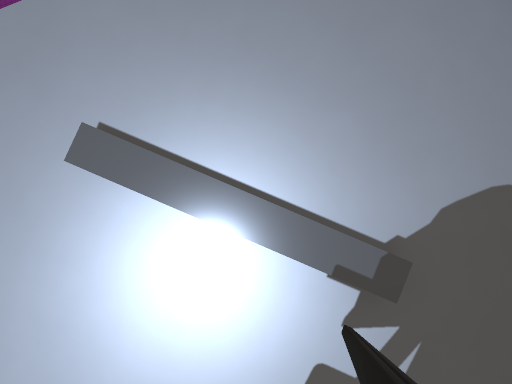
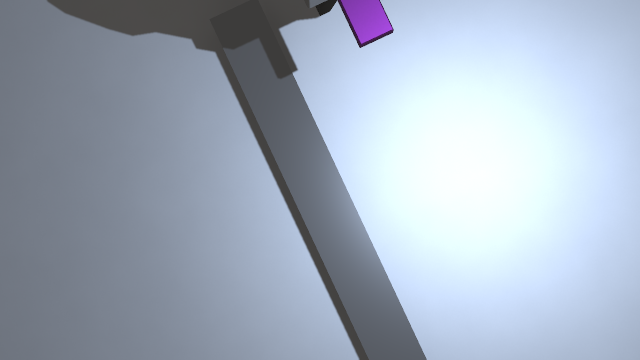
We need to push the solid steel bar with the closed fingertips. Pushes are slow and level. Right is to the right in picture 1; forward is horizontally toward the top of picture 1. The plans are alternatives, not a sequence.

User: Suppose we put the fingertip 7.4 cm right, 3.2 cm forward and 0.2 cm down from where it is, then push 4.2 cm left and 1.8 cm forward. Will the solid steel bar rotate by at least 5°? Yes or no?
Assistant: No

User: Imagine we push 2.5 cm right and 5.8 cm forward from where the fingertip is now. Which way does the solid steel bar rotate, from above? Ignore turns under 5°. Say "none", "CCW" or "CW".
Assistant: CCW

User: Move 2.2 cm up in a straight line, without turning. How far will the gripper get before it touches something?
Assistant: All the way

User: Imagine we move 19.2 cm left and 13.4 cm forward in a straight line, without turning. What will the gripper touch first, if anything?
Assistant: The solid steel bar

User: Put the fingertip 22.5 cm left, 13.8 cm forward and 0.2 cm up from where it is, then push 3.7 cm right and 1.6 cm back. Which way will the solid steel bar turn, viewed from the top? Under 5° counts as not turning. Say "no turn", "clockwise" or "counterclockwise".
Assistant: no turn
